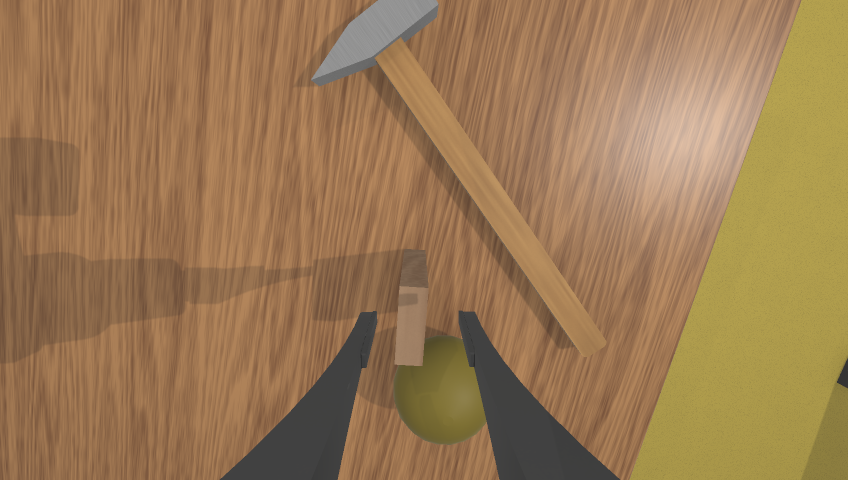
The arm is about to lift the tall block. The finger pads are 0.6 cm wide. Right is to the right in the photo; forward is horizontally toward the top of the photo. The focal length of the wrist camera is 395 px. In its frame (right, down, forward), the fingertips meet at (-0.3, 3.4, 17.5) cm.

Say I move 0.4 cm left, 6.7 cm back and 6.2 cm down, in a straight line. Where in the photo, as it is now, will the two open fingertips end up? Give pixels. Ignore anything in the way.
(382, 376) and (439, 375)

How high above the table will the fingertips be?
5.2 cm

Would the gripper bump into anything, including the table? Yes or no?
Yes

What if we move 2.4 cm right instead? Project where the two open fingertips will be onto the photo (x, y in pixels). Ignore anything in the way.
(431, 316) and (512, 315)

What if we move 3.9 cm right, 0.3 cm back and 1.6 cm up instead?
(468, 338) and (556, 338)

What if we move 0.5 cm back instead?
(377, 326) and (458, 326)

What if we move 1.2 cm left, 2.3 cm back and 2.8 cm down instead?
(360, 337) and (429, 337)
